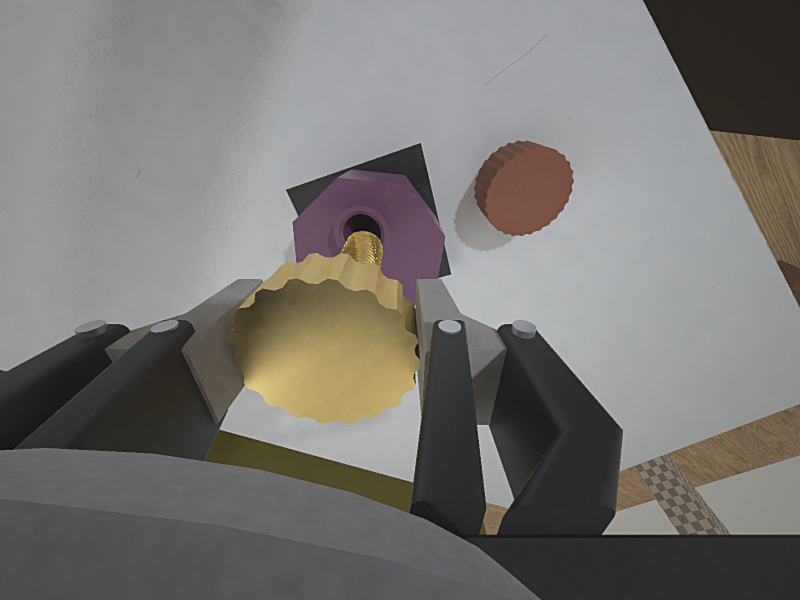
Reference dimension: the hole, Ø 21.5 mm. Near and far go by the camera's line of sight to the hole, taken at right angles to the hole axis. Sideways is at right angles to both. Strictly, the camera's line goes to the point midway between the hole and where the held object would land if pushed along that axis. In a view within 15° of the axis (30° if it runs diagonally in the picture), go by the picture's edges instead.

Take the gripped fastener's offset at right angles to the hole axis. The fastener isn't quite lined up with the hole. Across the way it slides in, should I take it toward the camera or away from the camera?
toward

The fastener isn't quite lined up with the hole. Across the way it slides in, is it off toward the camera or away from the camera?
away
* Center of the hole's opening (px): (361, 234)
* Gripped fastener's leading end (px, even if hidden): (364, 249)
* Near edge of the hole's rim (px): (368, 216)
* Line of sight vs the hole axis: 18 degrees
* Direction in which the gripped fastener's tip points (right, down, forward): [0.00, -0.50, 0.87]
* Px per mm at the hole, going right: 1.8
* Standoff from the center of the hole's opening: 13.6 mm
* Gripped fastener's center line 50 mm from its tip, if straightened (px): (349, 295)
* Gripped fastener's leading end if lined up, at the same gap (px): (358, 242)
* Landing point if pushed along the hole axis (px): (367, 240)
